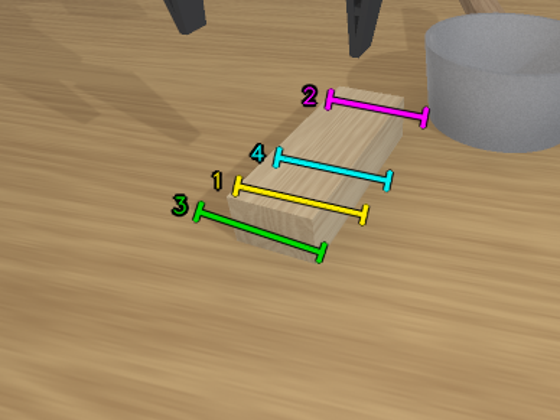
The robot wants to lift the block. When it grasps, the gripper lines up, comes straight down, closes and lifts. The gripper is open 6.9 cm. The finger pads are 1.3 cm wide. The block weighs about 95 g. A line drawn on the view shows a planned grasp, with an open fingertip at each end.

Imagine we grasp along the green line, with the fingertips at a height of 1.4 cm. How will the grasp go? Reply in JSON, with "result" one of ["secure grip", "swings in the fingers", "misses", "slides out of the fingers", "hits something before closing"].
{"result": "secure grip"}
